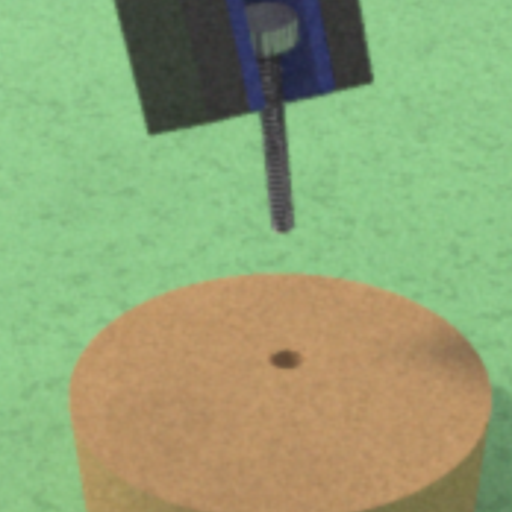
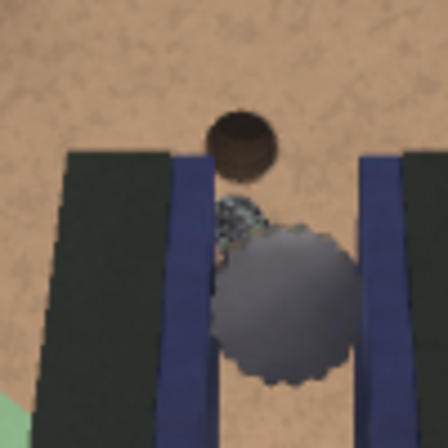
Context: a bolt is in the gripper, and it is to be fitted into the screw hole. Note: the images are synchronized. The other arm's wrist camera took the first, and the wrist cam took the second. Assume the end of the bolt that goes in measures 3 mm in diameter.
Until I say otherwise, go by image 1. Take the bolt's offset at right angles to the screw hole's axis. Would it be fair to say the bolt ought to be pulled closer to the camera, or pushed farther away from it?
pulled
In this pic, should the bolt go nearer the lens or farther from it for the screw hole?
Nearer
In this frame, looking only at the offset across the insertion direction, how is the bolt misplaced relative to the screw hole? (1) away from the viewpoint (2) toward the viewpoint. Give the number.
1
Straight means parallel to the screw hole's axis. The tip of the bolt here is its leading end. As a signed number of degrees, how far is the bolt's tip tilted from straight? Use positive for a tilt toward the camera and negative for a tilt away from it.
-5°
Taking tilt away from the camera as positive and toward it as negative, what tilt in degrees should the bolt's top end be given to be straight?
+5°
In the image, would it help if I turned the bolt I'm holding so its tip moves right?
No
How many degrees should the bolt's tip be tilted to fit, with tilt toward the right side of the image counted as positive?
-5°
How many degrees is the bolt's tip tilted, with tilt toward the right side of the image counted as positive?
5°
